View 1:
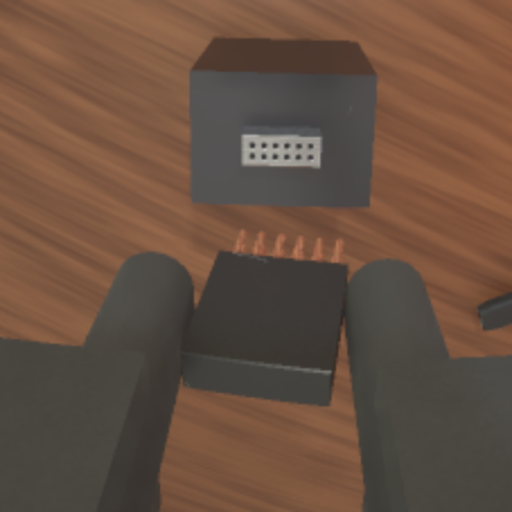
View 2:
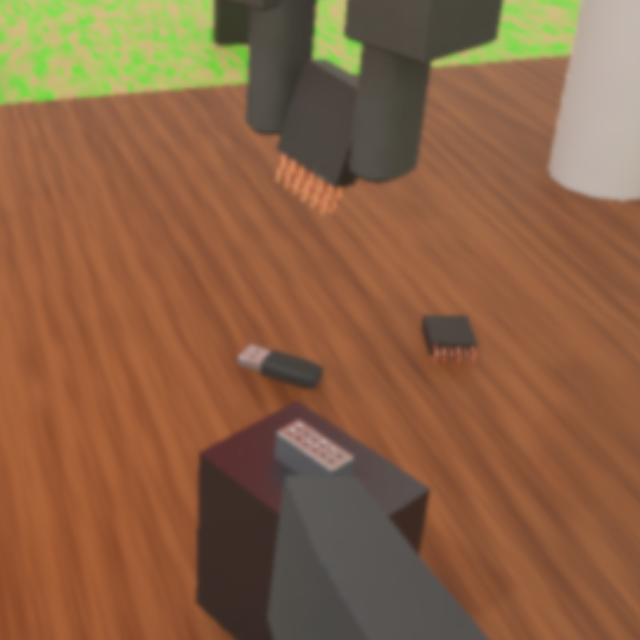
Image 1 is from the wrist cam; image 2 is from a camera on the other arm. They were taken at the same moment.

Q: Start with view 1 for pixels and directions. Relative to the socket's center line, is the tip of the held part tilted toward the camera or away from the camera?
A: toward

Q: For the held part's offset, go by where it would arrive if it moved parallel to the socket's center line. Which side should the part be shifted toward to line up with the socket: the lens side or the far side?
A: the far side

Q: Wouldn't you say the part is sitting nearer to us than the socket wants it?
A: Yes

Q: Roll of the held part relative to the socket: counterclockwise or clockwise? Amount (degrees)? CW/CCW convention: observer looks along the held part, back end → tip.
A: 0°

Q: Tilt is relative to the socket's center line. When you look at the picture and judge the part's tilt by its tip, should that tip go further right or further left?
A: The tip should go further left.

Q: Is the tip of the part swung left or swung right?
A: It's swung right.

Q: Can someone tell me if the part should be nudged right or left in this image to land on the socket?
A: It should be nudged left.
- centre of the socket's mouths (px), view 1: x=281, y=151
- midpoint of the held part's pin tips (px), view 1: x=291, y=245
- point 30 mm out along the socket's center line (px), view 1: x=279, y=187
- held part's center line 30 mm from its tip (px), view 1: x=259, y=364
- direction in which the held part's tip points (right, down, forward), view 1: [0.15, -0.40, 0.90]
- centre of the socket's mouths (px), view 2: x=314, y=443
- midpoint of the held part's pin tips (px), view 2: x=304, y=196
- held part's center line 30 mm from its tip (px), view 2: x=342, y=90
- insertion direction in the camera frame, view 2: [-0.01, 0.85, 0.53]
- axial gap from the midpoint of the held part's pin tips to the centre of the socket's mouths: 87 mm
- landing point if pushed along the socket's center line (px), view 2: x=284, y=452
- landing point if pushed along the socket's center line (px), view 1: x=291, y=119
